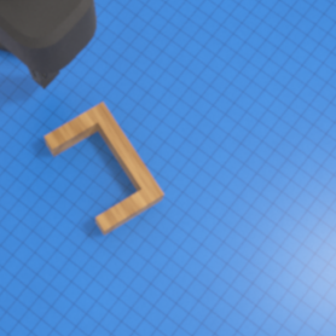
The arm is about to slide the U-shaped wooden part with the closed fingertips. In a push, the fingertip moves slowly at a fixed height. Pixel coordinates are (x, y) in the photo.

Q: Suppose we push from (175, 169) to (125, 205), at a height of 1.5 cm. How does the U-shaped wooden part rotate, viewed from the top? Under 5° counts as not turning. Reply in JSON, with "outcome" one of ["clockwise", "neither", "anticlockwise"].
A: {"outcome": "clockwise"}
